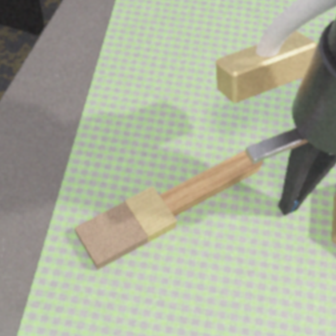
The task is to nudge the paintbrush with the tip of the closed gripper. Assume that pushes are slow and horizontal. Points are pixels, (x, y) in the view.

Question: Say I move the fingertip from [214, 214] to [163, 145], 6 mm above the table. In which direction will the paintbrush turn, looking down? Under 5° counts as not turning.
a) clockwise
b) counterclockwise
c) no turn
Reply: b
